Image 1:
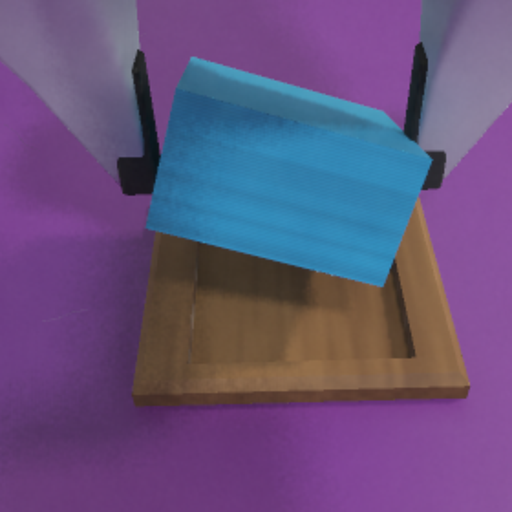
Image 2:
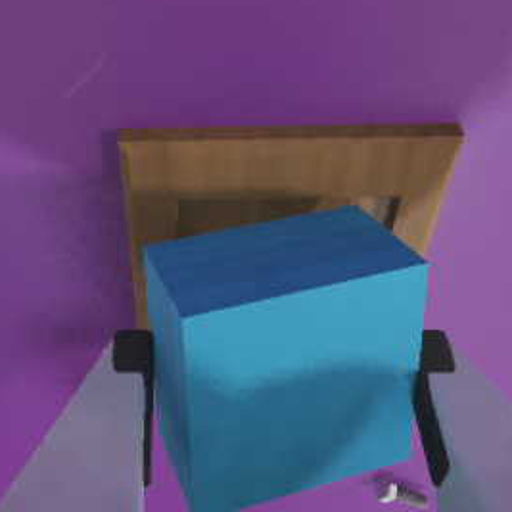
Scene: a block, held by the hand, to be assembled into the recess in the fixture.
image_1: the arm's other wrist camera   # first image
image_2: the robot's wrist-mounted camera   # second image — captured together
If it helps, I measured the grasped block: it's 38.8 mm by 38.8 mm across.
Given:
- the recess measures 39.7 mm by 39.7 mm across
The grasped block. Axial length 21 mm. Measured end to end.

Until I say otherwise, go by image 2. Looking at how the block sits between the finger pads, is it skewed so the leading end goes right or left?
left

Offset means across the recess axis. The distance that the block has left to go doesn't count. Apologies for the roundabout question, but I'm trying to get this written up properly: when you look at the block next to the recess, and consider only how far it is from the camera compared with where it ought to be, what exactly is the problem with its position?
It's too close to the camera

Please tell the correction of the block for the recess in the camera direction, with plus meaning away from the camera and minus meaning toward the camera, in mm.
+3.4 mm

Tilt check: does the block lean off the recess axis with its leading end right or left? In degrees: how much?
left, 19.9°

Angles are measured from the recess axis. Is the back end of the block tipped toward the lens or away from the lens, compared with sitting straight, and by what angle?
Toward the lens, 18.5°

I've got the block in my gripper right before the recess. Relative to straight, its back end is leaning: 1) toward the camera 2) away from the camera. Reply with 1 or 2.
1

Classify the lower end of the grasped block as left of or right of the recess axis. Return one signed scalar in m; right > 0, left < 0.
-0.0057
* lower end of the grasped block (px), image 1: (262, 218)
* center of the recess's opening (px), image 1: (296, 281)
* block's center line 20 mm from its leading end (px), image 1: (294, 109)
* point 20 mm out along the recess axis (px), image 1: (297, 198)
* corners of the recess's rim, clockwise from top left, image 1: (199, 219), (385, 213), (416, 357), (187, 363)
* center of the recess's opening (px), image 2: (280, 268)
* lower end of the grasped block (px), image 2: (255, 319)
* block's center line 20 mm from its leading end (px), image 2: (304, 390)
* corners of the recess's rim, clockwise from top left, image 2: (176, 199), (401, 196), (366, 325), (180, 327)
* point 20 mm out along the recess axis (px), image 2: (291, 358)
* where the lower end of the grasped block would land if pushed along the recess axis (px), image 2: (249, 260)
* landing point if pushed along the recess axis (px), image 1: (264, 272)

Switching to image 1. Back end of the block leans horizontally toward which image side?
Right
